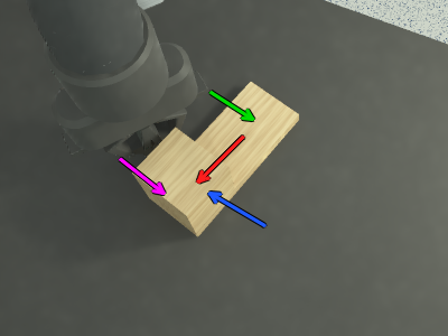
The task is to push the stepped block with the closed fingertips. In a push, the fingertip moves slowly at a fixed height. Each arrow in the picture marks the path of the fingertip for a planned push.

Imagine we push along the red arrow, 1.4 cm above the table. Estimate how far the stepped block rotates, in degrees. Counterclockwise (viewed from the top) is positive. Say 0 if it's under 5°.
0
